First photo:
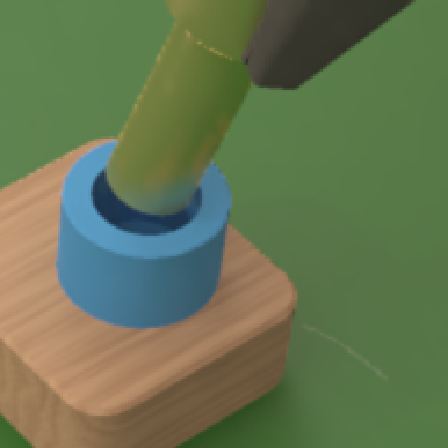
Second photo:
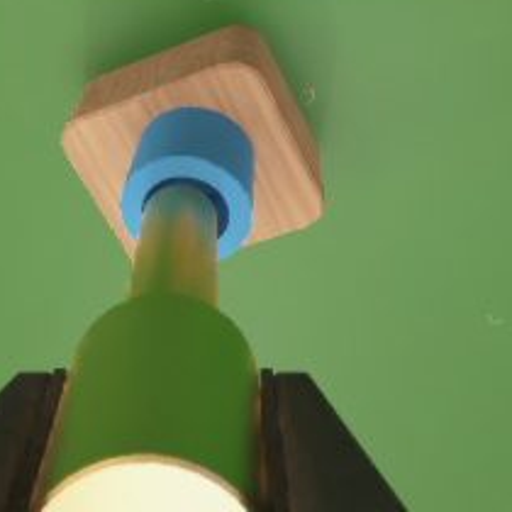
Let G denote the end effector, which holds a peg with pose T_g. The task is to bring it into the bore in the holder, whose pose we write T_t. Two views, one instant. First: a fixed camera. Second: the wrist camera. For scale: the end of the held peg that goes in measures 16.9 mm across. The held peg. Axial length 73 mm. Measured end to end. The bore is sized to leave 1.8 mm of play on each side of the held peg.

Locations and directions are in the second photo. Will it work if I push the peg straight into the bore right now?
Not yet. Tilt the peg's rear end 3 deg left and 15 deg farther from the camera, pivoting on its tip. Then guide it straight in.
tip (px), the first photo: (148,182)
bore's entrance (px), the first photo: (146,195)
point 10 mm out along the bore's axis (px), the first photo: (151,155)
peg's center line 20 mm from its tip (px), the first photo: (186,107)
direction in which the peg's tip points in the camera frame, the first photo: [-0.25, 0.48, 0.84]
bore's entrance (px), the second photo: (185,213)
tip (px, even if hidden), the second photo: (179,218)
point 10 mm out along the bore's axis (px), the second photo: (179,248)
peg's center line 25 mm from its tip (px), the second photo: (172,292)
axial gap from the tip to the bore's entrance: 2.1 mm
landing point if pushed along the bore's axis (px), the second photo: (181,211)
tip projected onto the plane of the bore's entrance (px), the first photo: (147,191)

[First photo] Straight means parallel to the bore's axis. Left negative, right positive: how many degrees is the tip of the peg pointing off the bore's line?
-15°

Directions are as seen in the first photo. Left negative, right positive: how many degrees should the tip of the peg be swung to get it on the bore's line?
15°
